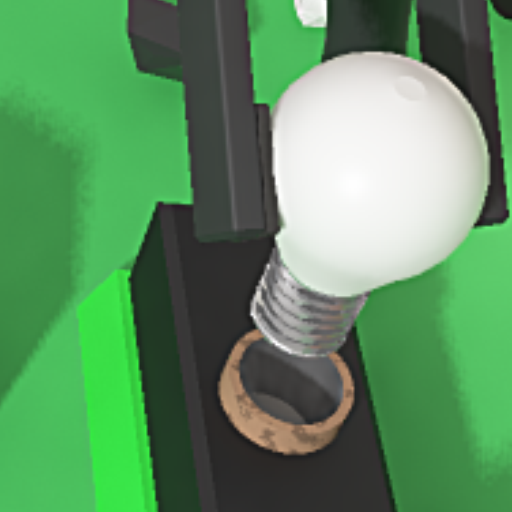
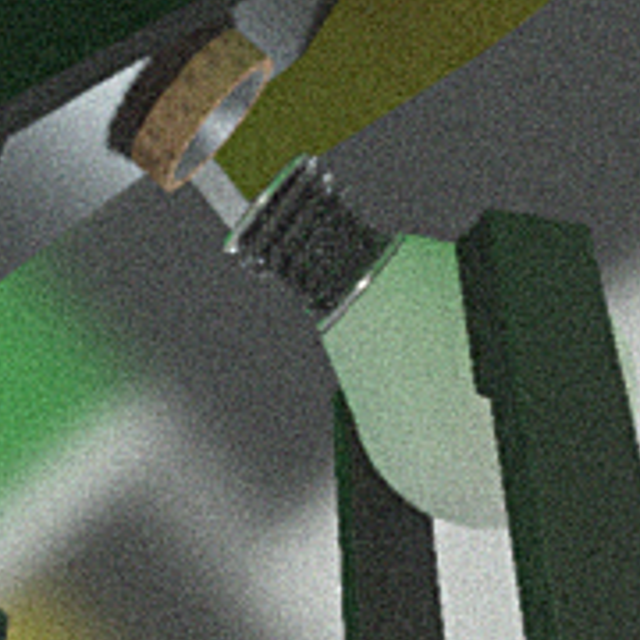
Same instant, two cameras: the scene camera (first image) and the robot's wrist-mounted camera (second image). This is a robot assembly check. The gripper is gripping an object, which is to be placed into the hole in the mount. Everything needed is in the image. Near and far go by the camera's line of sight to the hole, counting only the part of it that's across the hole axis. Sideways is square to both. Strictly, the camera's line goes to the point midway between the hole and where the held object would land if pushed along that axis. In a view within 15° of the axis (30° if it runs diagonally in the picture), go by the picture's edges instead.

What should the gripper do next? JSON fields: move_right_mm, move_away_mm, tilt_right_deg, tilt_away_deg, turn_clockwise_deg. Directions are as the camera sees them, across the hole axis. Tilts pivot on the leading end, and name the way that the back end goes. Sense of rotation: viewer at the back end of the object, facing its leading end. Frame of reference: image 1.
{"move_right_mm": 3.3, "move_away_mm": -3.0, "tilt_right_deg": 0, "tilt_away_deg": 0, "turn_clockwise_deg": 0}
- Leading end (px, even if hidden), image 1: [298, 319]
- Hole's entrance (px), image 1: [291, 379]
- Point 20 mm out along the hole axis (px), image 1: [327, 305]
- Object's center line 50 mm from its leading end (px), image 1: [398, 112]
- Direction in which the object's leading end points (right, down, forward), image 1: [-0.24, 0.70, 0.67]
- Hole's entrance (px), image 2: [219, 126]
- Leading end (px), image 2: [262, 199]
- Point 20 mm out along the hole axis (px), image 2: [336, 224]
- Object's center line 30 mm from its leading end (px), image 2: [442, 351]
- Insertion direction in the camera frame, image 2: [-0.76, -0.65, 0.02]
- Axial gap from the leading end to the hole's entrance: 10.8 mm
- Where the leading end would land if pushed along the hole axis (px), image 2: [198, 146]
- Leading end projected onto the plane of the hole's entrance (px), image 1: [279, 357]
